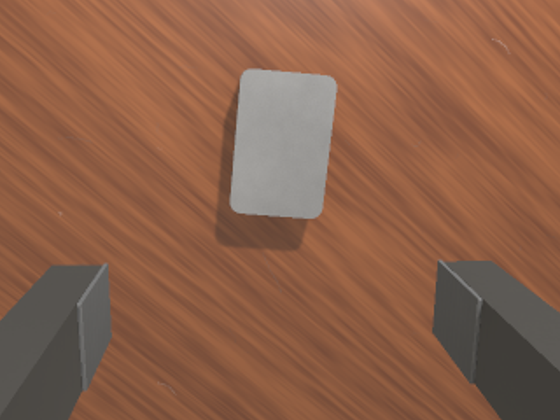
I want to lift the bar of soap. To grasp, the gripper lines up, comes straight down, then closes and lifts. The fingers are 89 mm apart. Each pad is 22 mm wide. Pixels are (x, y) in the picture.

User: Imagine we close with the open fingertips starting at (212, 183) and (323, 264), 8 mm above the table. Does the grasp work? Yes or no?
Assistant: No
